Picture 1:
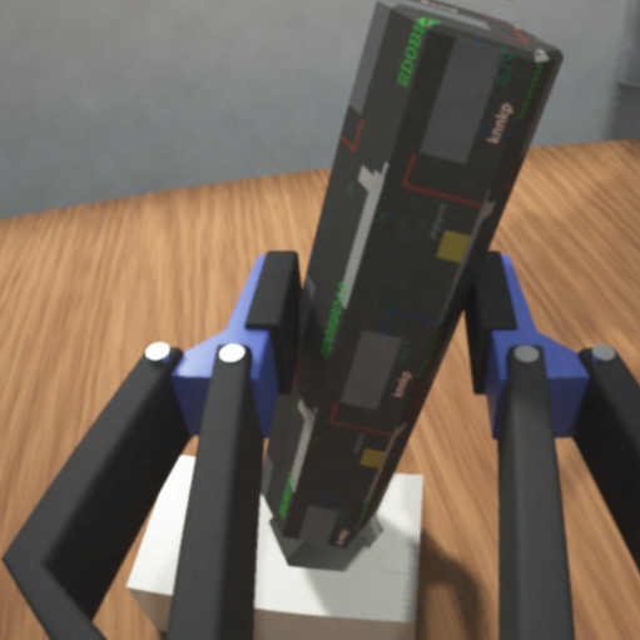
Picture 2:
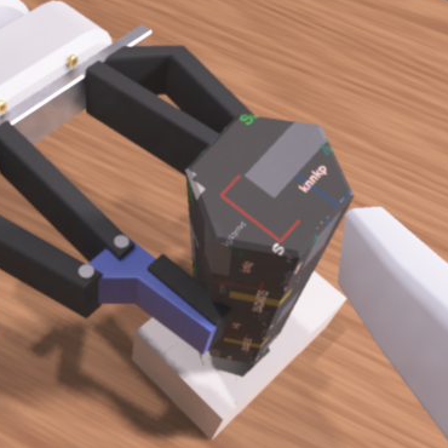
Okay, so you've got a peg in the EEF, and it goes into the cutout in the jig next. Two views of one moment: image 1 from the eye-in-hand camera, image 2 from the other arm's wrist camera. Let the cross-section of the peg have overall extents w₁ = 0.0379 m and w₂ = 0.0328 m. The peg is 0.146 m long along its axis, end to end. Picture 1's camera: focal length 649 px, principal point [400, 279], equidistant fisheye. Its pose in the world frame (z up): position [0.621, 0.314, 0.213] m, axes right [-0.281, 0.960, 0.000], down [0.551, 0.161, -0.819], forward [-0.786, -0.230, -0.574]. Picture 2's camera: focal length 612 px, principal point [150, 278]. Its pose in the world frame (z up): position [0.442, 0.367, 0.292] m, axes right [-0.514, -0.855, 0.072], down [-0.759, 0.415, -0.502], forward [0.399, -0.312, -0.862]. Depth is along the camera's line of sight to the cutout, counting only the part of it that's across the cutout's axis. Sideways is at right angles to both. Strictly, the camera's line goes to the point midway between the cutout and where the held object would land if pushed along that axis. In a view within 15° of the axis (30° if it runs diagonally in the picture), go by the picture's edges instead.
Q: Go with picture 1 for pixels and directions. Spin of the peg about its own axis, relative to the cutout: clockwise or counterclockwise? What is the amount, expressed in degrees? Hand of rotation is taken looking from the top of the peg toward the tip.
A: 4 degrees counterclockwise
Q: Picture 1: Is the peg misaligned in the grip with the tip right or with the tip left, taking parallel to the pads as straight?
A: left
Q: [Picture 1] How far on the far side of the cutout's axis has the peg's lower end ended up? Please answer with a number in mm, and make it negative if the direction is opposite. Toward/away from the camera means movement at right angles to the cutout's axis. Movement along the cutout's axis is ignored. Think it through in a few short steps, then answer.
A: Picture 1: tip at [318, 501], cutout at [325, 526]
Picture 2: tip at [237, 325], cutout at [230, 339]
Let g be the gap along the axis, d the offset away from picture 1's camera, and s the offset to the right in picture 1
s ≈ -1.0 mm
In picture 1 it looks 8.0 mm out along the axis: 0.55 g + 0.83 d = 8.0
In picture 2 it looks 0.5 mm across the axis (right is positive): 1.0 d - 0.09 s = 0.5
Solving: g = 13.9 mm, d = 0.4 mm
Final answer: 0.4
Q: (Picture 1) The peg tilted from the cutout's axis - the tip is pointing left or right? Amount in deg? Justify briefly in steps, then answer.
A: Tip at [318, 501]
50 mm back along its center line: [354, 389]
If it were straight, that would be at [300, 388]
The difference has a component of 53.1 px right
At about 3.88 px/mm, that's 53.1 / 3.88 = 13.7 mm
Its top leans asin(13.7 / 50) = 16° that way, so its tip points left
Final answer: 16 degrees left
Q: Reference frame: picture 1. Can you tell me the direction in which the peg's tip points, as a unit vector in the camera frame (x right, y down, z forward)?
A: [-0.27, 0.81, 0.52]
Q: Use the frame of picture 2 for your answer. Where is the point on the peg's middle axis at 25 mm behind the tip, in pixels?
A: [240, 311]
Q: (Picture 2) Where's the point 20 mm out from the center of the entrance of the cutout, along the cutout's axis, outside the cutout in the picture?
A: [238, 320]
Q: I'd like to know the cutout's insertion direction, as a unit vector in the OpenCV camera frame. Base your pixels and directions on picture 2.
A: [-0.07, 0.50, 0.86]
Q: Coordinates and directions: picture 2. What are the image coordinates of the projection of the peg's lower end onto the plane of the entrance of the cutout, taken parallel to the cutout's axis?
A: [232, 338]
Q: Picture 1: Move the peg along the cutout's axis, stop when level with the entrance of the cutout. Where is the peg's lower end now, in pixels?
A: [322, 525]
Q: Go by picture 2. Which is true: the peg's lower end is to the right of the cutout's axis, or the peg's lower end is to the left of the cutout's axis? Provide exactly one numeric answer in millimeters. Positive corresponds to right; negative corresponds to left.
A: 0.5
